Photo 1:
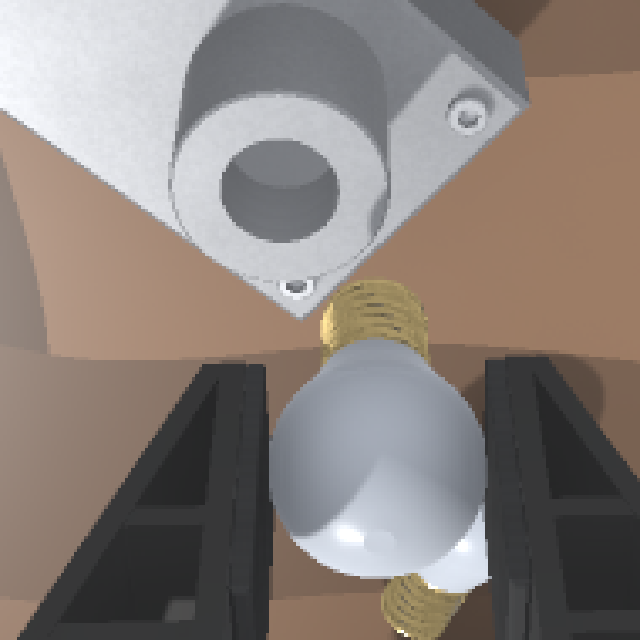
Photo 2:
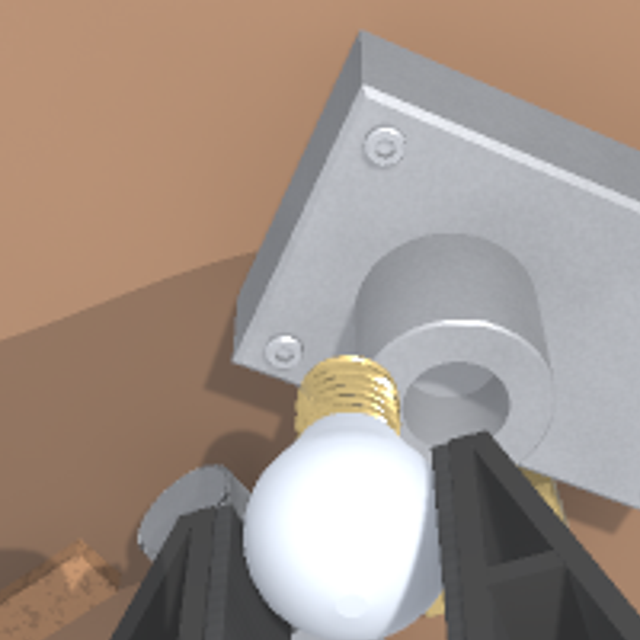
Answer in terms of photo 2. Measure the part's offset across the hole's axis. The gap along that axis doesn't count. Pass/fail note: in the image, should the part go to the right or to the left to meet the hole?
To the right
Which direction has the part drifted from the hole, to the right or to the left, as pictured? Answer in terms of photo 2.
It has drifted to the left.
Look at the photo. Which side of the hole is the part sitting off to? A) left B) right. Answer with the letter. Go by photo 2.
A
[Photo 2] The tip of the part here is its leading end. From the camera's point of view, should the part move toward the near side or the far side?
Toward the far side.
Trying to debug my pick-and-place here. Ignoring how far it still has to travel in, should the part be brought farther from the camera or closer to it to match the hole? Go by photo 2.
Farther
